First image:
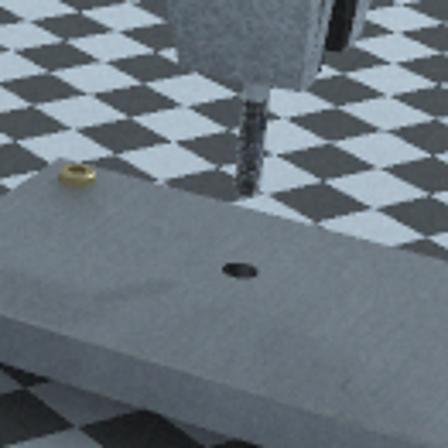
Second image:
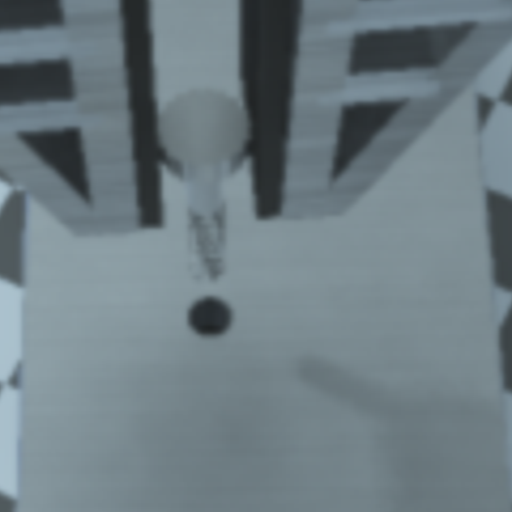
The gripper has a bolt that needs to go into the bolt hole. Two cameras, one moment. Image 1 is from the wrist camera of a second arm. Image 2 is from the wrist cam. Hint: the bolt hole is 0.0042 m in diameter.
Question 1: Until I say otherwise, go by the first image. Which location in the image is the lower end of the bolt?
(246, 193)

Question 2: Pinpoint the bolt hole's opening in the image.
(240, 270)

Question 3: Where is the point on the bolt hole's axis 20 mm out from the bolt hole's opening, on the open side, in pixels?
(255, 107)

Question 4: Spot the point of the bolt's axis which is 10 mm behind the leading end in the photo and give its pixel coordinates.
(254, 111)

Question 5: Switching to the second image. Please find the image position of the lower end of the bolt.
(207, 269)

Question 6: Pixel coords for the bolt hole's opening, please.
(210, 316)

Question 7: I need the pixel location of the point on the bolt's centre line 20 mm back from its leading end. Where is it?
(203, 144)

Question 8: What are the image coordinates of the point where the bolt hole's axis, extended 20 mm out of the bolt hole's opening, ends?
(207, 206)

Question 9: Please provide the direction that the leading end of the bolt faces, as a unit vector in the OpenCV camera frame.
[0.09, 0.45, 0.89]

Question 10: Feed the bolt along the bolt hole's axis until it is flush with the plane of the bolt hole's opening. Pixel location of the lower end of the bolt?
(208, 318)

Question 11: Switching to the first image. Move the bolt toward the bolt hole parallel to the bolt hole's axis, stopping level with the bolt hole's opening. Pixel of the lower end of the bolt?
(239, 269)

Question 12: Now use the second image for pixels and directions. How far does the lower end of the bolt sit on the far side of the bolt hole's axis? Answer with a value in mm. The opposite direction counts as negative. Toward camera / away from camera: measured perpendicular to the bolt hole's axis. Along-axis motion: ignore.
-0.2

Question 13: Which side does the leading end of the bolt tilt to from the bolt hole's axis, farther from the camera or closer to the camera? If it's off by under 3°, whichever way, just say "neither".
neither

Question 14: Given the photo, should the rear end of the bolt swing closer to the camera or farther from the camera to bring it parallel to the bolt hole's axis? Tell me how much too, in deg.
closer, 0.6°
